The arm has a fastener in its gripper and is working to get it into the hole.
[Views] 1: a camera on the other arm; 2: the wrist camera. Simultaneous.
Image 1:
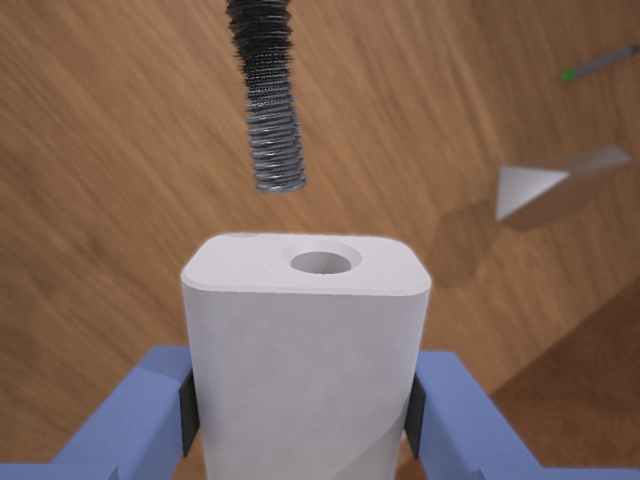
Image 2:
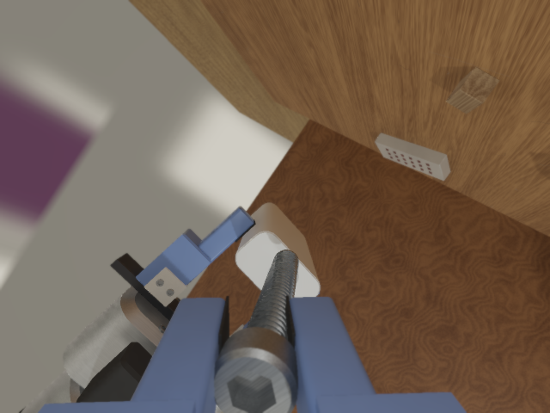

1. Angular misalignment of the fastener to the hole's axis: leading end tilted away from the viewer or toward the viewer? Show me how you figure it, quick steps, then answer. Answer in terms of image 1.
If it were straight, the fastener would be seen about 77° from end-on
It's seen about 74° from end-on
Its tail end leans 77 - 74 = 3° toward the viewer, so its leading end points away from the viewer
Answer: Away

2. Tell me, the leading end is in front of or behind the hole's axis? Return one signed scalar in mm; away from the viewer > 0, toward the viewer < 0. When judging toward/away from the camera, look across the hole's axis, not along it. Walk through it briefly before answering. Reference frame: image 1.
Image 1: leading end at (281, 186), hole at (321, 255)
Image 2: leading end at (286, 261), hole at (282, 276)
Let g be the gap along the axis, d the offset away from image 1's camera, and s the offset to the right in image 1
s ≈ -8.8 mm
In image 1 it looks 14.8 mm out along the axis: 0.91 g + 0.41 d + 0.03 s = 14.8
In image 2 it looks -6.8 mm out along the axis: 0.44 g - 0.58 d + 0.69 s = -6.8
Solving: g = 11.9 mm, d = 10.3 mm
Answer: 10.3

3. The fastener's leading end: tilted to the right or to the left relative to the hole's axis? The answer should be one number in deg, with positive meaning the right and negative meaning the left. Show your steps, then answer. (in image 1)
Leading end at (281, 186)
30 mm back along its center line: (260, 24)
If it were straight, that would be at (281, 26)
The difference has a component of 19.9 px to the left
At about 5.51 px/mm, that's 19.9 / 5.51 = 3.6 mm
Its tail end leans asin(3.6 / 30) = 7° that way, so its leading end points to the right
Answer: 7

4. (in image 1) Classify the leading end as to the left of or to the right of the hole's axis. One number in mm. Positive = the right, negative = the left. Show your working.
Leading end at (281, 186), hole at (321, 255)
Gap along the axis ≈ 11.9 mm
Pushed straight in, it lands at (281, 236)
Its miss has a component of 40.0 px to the left
Scale that way ≈ 4.55 px/mm
Offset = 40.0 / 4.55 = 8.8 mm
Answer: -8.8
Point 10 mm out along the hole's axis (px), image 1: (323, 208)
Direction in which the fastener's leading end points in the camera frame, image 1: [0.08, 0.90, 0.44]
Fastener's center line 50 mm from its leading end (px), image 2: (270, 321)
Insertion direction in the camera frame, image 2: [0.00, -0.21, 0.98]
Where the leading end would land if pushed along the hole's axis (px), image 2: (285, 251)

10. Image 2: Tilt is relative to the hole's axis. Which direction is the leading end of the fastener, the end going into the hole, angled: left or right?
right

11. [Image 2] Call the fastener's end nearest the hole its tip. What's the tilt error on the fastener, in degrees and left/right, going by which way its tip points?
7° right
